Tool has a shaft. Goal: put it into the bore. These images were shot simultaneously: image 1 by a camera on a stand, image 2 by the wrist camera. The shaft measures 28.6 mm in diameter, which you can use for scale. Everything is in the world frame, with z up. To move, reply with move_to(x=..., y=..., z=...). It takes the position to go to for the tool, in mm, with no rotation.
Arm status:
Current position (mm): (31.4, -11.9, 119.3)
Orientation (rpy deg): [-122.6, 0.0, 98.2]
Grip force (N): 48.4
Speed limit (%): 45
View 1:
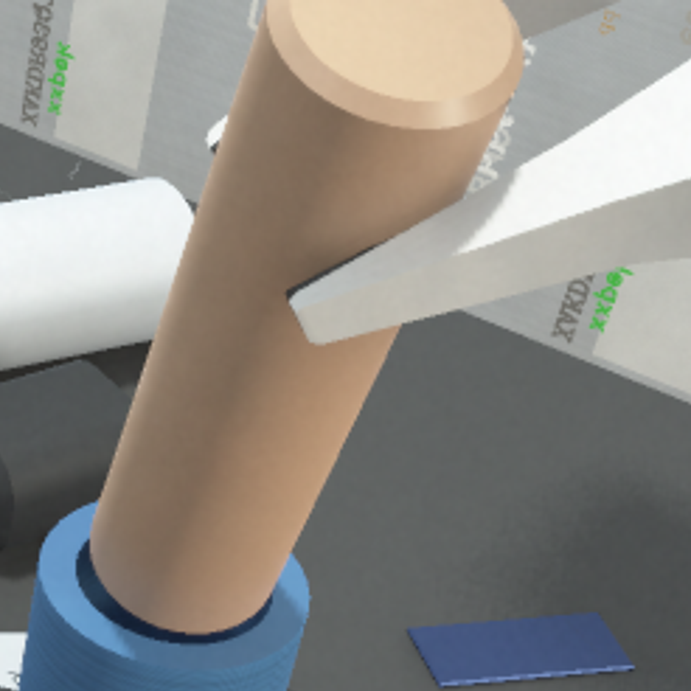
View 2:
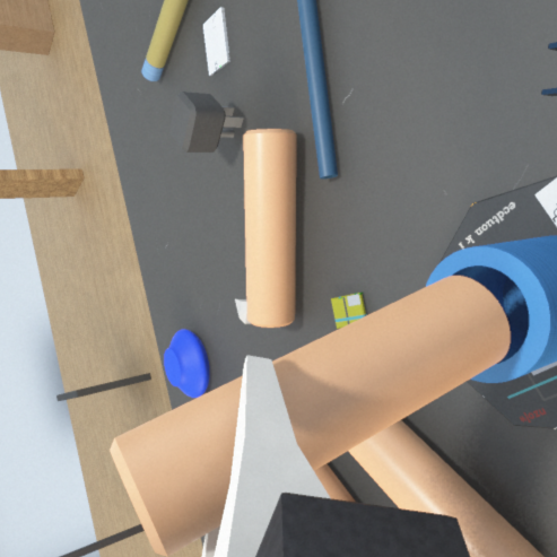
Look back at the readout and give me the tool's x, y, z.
(31.4, -11.9, 119.3)

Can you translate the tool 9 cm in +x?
move_to(x=121.4, y=-11.9, z=119.3)

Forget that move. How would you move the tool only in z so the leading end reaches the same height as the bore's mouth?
move_to(x=31.4, y=-11.9, z=115.5)
